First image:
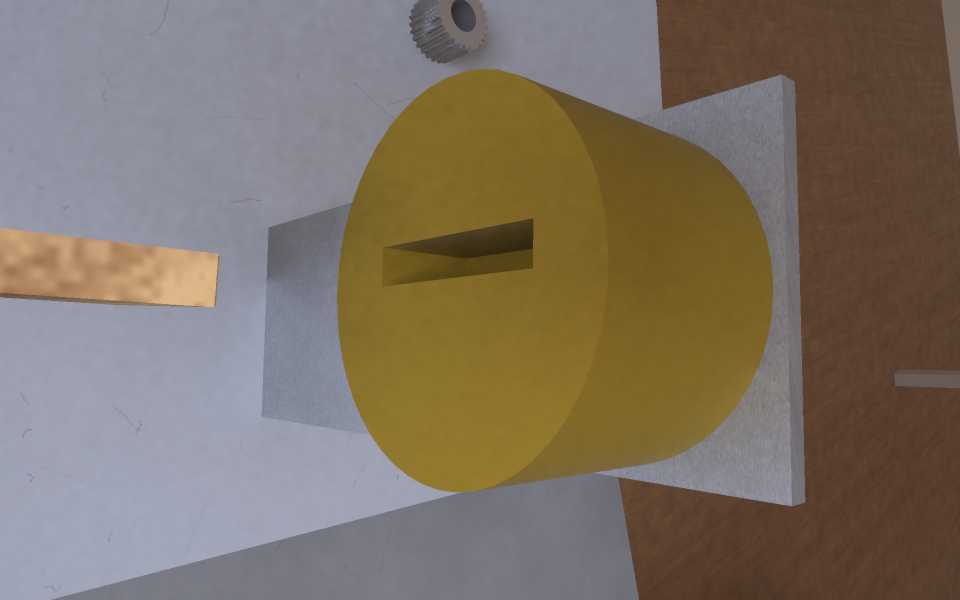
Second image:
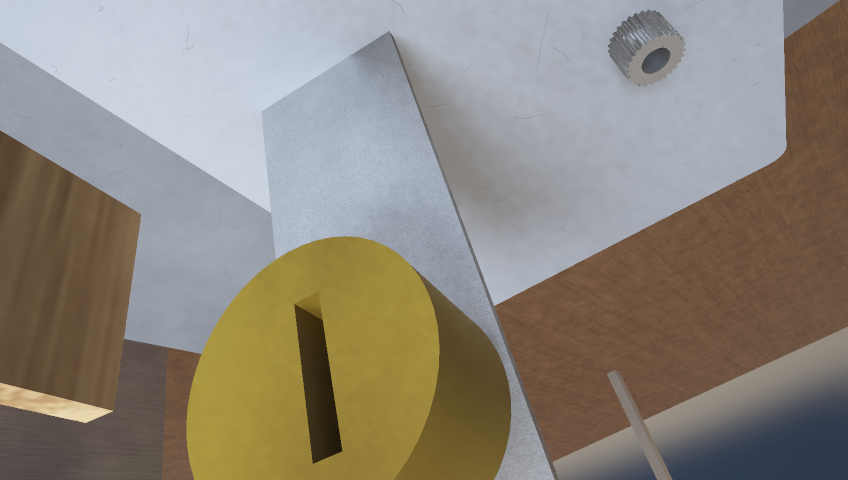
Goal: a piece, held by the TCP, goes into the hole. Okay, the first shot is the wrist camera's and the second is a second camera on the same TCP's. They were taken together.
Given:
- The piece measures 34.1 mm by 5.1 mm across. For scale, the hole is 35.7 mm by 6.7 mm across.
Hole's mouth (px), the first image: [448, 256]
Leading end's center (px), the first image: [161, 283]
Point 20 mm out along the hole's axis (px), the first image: [330, 240]
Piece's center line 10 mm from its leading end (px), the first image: [60, 275]
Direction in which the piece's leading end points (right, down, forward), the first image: [0.75, 0.07, 0.66]
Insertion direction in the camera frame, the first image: [0.75, 0.06, 0.66]
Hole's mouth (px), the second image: [315, 370]
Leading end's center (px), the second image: [117, 307]
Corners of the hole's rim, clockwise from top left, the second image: [294, 303], [318, 291], [342, 451], [312, 463]
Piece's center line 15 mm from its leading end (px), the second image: [18, 265]
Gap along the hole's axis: 40.4 mm
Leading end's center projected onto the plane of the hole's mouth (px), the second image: [286, 376]
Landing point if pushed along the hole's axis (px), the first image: [441, 304]

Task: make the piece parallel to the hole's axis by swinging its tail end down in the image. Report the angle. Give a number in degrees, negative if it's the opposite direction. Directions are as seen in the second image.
0

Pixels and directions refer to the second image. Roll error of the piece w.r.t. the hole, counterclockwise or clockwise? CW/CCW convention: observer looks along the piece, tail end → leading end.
Clockwise

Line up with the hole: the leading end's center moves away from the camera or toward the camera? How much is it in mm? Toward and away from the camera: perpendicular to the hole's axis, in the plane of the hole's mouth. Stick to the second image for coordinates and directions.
Toward, 6.5 mm

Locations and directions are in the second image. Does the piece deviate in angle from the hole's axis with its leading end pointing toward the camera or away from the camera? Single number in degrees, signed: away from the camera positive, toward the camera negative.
1

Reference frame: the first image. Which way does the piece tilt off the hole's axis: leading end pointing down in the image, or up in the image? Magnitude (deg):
Down, 1°
